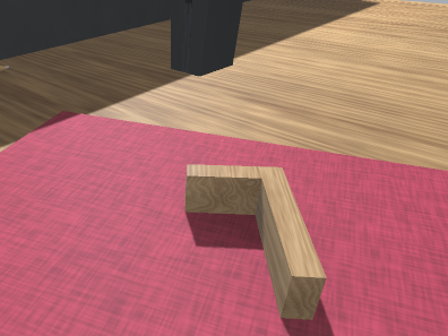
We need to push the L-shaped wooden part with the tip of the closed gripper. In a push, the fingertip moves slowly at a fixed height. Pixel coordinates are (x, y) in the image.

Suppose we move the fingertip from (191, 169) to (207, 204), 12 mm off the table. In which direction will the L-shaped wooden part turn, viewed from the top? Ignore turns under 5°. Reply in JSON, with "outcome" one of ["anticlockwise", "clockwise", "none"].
{"outcome": "anticlockwise"}
